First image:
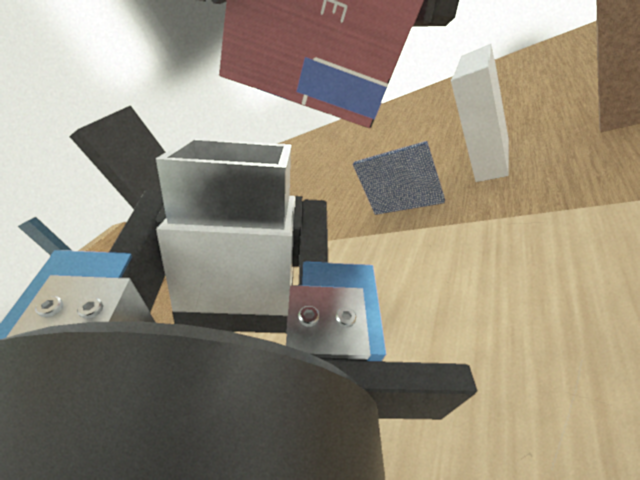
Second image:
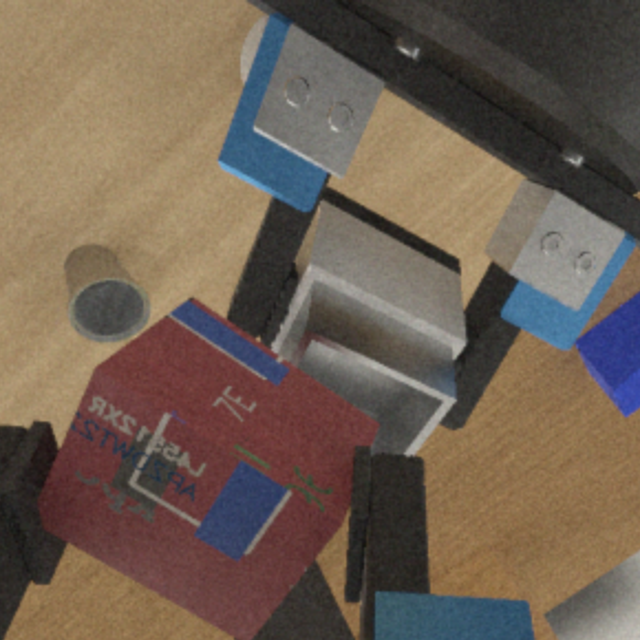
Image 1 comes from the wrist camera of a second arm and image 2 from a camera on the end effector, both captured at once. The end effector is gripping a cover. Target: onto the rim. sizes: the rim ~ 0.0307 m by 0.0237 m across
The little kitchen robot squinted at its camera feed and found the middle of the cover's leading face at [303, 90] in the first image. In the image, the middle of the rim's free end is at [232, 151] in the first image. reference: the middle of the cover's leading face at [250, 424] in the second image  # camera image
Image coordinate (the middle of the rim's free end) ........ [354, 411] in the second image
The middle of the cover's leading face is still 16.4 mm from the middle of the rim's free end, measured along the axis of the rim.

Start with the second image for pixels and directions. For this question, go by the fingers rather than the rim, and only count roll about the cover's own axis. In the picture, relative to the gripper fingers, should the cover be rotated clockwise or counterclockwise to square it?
It should be rotated counterclockwise.
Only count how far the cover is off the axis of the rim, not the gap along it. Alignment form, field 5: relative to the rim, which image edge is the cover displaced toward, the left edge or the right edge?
Left edge
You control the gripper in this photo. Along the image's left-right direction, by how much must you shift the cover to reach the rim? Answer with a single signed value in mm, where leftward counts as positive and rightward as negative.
-18 mm
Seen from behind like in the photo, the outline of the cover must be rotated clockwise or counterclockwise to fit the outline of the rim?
counterclockwise
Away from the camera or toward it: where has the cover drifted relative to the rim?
Toward it
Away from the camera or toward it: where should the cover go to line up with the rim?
Away from it
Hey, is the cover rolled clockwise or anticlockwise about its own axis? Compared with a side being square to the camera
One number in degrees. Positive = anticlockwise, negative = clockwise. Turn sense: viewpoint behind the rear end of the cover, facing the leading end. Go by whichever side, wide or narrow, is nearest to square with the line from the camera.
3
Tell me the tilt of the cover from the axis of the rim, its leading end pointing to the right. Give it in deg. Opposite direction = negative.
10
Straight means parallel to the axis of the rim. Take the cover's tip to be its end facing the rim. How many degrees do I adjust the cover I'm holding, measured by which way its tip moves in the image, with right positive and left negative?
-10°
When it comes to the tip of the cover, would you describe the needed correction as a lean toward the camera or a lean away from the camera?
Toward
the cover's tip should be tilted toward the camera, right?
yes
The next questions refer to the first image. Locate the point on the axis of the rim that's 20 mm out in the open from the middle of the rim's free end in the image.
[227, 68]
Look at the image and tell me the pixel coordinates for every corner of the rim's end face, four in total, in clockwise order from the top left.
[156, 158], [189, 138], [290, 145], [285, 167]
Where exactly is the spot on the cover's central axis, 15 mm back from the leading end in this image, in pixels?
[322, 20]
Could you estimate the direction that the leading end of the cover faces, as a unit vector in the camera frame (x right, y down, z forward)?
[-0.30, 0.76, 0.58]
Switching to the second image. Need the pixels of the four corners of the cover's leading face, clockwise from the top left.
[192, 295], [380, 423], [299, 531], [128, 425]
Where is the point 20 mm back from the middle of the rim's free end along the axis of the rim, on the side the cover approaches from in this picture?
[348, 484]
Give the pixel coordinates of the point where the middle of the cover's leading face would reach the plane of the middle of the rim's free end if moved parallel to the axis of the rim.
[264, 366]
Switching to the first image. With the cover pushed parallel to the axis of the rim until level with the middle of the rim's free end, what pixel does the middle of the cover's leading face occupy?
[300, 156]
